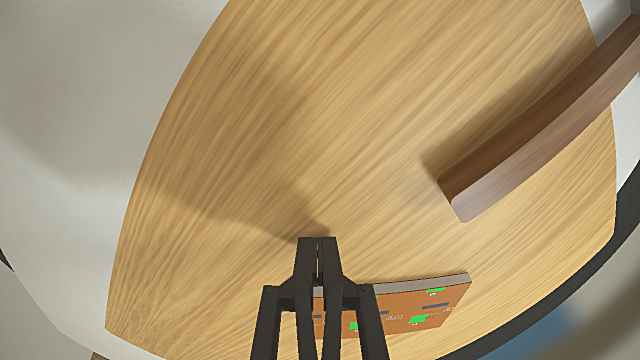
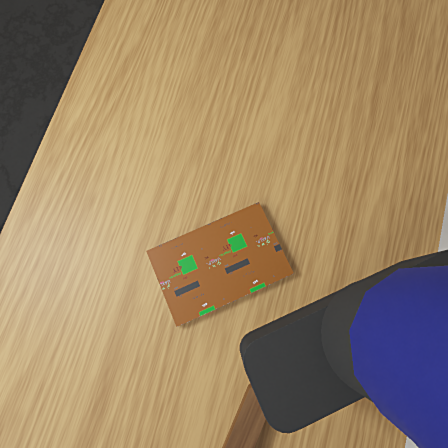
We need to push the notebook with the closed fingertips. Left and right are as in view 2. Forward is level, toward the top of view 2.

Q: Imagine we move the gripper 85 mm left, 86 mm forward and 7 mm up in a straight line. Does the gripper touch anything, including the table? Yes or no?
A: Yes
